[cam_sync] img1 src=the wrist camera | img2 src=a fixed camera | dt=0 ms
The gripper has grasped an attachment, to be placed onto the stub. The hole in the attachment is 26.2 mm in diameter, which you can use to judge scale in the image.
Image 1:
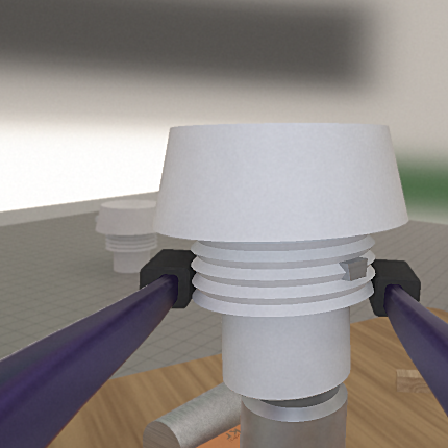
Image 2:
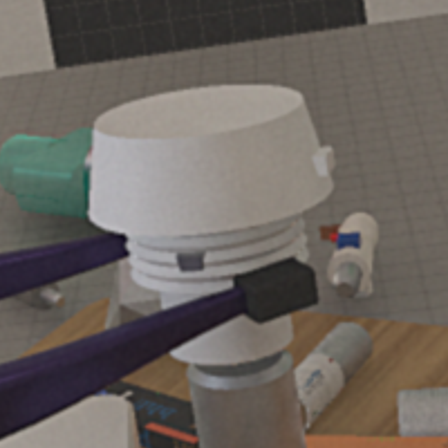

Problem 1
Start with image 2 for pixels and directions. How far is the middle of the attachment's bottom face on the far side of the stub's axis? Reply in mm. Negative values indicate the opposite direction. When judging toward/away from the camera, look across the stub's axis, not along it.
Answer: 1.5
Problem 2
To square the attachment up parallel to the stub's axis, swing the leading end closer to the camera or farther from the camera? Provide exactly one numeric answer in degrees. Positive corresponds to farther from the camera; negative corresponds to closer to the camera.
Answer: 4
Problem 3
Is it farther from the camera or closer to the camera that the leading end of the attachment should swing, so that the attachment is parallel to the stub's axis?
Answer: farther
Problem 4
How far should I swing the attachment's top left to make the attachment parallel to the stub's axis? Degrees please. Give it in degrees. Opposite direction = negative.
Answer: 1
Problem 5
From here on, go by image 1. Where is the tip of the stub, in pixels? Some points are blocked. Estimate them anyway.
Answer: (295, 383)
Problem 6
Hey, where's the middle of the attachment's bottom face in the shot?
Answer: (287, 370)
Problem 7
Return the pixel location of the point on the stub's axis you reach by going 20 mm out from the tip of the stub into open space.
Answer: (298, 303)
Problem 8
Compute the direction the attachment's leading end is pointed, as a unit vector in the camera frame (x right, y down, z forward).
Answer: [0.01, 1.00, 0.06]
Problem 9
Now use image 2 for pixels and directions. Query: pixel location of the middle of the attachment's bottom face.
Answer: (230, 342)
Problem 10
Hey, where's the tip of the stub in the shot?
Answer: (238, 357)
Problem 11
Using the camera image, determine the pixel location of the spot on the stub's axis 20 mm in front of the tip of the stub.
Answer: (225, 280)
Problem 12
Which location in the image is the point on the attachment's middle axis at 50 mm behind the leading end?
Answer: (202, 142)
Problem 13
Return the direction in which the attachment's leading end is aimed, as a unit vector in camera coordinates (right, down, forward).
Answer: [0.16, 0.97, 0.16]
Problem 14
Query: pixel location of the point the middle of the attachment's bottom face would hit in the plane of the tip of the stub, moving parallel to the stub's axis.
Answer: (232, 355)
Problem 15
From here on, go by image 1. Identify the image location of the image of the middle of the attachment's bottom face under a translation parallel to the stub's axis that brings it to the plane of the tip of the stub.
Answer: (287, 384)
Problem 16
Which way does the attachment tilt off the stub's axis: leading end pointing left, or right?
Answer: right
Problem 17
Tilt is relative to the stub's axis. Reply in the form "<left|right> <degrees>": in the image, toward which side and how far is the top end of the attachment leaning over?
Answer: left 3
